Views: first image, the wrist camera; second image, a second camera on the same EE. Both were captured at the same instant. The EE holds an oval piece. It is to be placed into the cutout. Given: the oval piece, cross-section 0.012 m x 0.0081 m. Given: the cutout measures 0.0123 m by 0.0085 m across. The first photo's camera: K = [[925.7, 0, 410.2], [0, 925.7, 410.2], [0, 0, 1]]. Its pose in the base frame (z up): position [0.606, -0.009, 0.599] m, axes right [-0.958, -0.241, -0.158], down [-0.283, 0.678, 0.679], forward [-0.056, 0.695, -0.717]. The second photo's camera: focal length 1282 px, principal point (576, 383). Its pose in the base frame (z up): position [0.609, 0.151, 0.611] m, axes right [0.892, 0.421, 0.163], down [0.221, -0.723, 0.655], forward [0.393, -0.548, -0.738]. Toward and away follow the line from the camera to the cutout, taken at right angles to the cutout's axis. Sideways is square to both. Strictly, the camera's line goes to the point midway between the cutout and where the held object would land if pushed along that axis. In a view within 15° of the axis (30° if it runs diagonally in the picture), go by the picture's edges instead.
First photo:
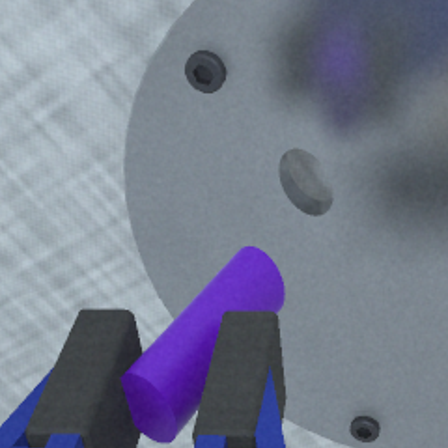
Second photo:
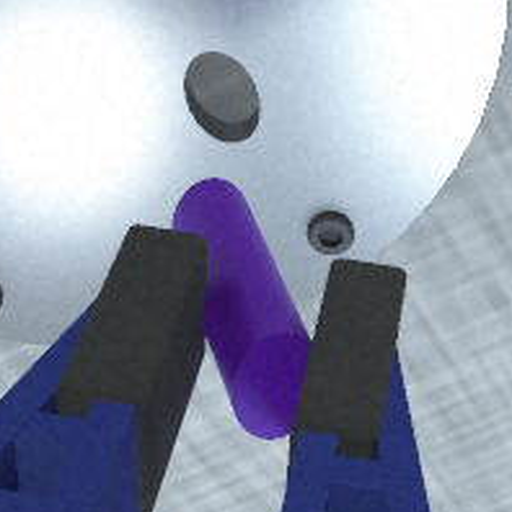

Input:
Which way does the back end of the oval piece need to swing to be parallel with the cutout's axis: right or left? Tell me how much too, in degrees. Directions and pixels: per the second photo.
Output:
14° left
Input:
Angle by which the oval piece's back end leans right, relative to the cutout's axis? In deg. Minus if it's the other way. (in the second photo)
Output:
14
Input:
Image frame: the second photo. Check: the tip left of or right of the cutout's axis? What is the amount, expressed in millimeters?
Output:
0 mm
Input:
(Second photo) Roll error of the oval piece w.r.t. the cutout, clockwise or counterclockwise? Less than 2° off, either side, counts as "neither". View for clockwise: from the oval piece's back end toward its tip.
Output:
clockwise
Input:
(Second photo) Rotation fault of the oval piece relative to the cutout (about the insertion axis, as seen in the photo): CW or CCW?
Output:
CW
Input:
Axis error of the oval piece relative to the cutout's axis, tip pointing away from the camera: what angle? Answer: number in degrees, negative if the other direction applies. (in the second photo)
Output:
4
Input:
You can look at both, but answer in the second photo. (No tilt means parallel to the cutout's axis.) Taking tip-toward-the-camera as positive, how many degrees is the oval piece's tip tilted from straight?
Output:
-4 degrees
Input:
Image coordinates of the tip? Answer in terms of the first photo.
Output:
(259, 281)
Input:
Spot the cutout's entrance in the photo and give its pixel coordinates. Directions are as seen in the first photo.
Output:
(306, 183)
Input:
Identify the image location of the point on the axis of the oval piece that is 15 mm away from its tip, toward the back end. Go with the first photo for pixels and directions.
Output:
(201, 347)
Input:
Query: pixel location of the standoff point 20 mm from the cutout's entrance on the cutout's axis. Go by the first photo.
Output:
(273, 251)
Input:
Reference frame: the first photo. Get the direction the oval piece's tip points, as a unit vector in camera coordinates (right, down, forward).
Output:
[0.40, -0.67, 0.63]
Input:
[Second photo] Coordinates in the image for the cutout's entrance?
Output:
(222, 98)
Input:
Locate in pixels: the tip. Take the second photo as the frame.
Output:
(211, 228)
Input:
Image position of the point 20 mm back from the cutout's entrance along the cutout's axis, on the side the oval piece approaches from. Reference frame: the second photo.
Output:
(215, 189)
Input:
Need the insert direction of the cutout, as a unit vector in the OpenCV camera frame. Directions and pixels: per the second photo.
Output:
[-0.16, -0.65, 0.74]
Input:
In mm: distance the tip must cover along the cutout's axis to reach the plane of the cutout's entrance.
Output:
28 mm
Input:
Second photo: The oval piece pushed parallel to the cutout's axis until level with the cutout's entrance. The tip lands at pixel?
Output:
(222, 98)
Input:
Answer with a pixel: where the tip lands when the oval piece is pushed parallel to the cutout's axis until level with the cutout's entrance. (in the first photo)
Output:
(306, 183)
